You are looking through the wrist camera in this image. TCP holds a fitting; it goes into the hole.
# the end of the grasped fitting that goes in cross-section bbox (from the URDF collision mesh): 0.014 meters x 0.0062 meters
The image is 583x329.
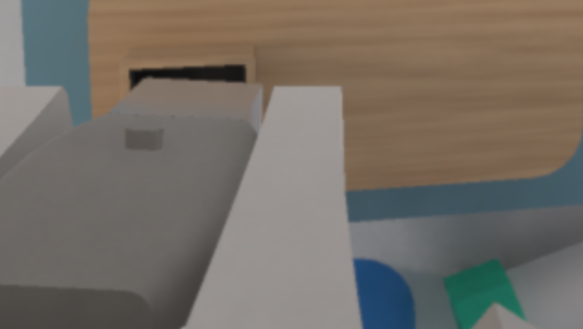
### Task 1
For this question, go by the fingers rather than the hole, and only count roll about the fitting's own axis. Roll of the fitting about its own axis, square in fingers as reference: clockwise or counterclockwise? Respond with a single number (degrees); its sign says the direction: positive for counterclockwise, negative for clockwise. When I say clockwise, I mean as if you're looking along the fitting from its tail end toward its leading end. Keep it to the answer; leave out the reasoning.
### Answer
-3

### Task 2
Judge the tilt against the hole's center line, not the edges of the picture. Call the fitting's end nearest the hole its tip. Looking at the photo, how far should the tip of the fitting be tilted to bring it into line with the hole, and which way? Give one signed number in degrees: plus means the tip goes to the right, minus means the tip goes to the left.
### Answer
-9°

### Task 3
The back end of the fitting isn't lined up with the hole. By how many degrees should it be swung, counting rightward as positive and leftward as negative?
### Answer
+9°

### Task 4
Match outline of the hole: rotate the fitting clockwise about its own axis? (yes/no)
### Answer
No

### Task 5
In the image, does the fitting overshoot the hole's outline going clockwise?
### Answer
Yes.

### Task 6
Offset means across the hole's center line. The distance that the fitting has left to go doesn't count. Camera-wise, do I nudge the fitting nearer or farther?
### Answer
farther

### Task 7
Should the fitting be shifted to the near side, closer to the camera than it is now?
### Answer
No

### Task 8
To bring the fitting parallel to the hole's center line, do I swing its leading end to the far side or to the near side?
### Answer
Far side

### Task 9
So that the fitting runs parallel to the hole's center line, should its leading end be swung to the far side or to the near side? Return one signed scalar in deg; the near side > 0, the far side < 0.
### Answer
-3

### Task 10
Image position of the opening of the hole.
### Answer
(188, 93)

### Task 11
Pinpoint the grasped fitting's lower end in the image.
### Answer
(204, 104)

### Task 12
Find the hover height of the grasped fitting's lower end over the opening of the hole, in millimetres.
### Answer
13.1 mm

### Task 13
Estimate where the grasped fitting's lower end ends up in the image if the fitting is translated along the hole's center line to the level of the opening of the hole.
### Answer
(212, 73)

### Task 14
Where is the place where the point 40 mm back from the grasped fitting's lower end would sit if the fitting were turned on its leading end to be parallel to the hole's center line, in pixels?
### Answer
(155, 289)

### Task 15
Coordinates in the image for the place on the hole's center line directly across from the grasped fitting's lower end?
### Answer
(177, 127)
